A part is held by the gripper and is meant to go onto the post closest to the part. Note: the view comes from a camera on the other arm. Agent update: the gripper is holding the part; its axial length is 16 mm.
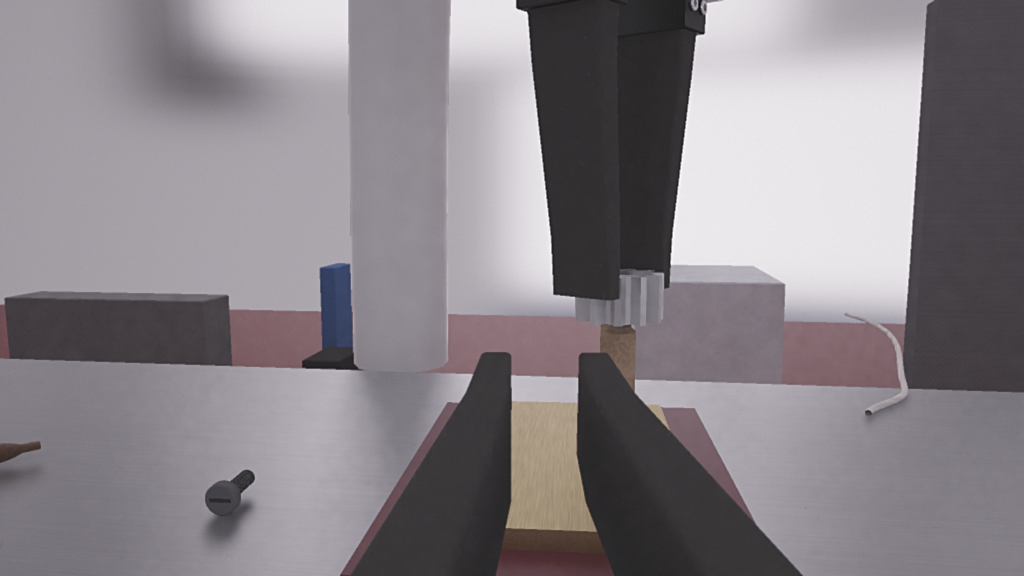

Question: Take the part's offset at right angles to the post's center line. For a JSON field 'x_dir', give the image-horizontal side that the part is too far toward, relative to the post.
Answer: left
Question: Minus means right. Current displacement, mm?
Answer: 0.8 mm
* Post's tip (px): (620, 325)
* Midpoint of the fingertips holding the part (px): (613, 291)
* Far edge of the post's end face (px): (620, 324)
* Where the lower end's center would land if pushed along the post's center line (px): (618, 325)
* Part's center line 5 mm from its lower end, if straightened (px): (618, 304)
